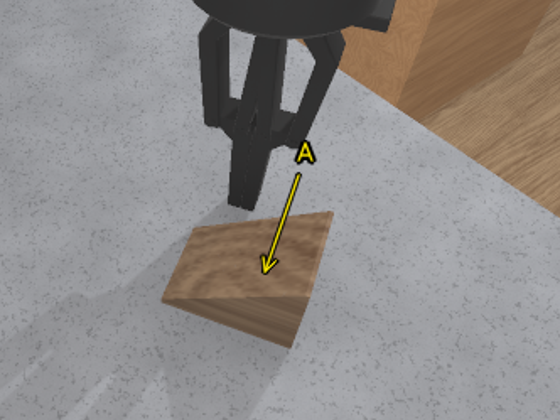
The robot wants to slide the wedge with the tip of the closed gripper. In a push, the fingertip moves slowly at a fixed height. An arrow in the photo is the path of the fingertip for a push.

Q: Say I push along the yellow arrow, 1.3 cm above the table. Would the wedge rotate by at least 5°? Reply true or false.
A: false

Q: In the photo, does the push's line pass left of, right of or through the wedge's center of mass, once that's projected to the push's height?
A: Through it

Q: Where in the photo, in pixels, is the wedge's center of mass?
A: [261, 274]

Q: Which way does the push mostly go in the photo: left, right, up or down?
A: down

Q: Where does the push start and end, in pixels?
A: From [298, 174] to [265, 271]
